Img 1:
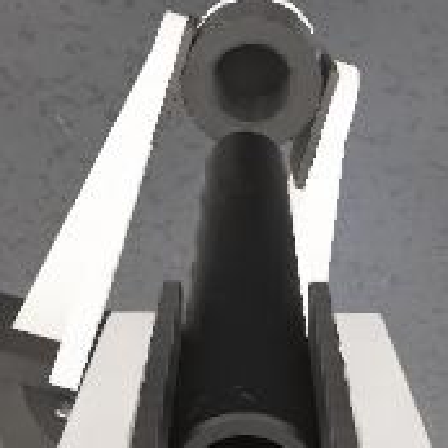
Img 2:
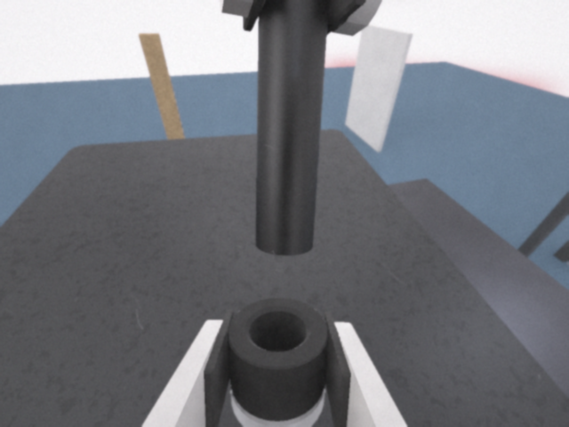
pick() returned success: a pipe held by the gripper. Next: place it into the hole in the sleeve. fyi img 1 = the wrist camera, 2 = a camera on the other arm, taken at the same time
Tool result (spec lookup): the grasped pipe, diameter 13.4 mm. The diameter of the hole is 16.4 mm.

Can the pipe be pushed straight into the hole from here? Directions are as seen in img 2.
No. Swing the pipe's rear end 2° toward the camera, pivoting on its tip. Shift the pipe 1 mm left and 5 mm away from the camera. Then slide it straight in.

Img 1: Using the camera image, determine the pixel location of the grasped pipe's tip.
(245, 169)

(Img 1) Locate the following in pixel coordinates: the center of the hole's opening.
(251, 85)

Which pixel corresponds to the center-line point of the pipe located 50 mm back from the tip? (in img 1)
(244, 367)

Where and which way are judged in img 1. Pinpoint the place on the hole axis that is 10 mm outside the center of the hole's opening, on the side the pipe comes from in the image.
(249, 102)

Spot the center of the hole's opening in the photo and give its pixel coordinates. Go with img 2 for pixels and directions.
(278, 326)

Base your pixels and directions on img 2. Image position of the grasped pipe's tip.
(284, 244)

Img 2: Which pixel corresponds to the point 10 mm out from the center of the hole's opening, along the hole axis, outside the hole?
(278, 295)

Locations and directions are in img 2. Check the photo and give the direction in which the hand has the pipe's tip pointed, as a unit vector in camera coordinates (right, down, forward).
[-0.04, 0.97, 0.24]

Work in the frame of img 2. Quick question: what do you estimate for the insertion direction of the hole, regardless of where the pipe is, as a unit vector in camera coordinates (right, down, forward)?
[-0.01, 0.96, 0.28]

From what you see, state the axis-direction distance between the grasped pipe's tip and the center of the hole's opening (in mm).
27 mm

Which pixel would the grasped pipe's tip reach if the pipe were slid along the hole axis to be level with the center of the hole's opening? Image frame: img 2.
(283, 339)

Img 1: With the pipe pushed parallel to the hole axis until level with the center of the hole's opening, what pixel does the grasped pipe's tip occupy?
(250, 110)

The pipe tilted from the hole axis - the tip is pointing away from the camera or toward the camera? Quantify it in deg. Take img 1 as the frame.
away, 2°
